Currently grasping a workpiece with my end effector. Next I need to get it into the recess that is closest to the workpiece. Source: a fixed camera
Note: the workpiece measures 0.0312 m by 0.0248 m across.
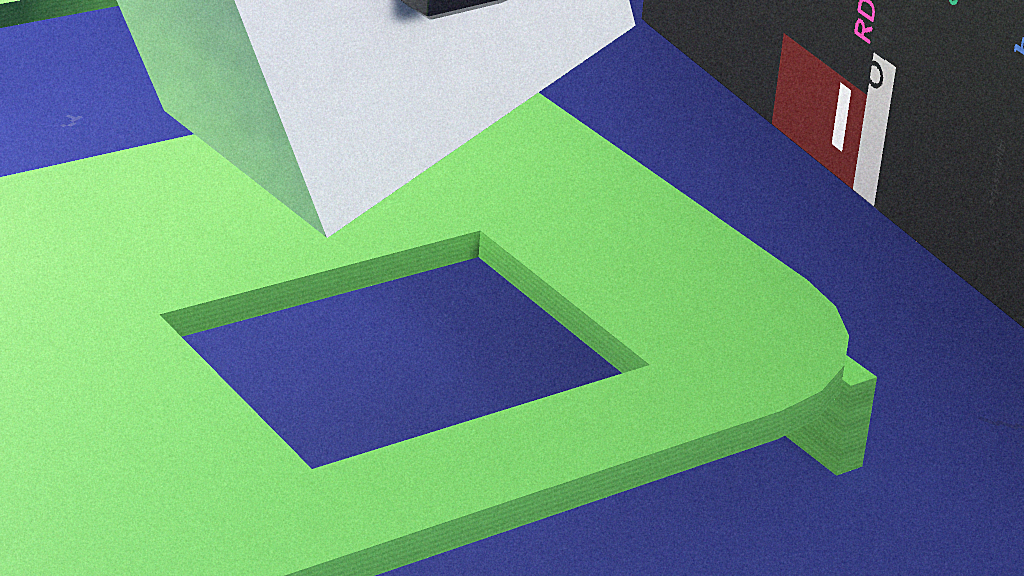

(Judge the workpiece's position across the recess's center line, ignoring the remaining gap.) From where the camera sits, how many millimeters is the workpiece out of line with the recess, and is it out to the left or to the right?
2 mm, to the left
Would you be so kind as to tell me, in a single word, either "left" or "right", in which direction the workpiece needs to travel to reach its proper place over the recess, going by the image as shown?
right
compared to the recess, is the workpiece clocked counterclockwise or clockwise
counterclockwise
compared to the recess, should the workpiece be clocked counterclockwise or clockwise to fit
clockwise
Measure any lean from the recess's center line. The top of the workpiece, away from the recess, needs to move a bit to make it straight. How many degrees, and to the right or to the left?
17° to the right
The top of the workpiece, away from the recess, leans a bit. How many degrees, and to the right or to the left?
17° to the left
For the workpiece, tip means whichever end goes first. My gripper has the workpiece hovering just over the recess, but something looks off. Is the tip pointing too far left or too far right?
Too far right.
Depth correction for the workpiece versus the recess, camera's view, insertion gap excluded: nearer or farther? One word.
nearer
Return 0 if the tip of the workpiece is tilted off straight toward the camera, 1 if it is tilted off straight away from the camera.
1
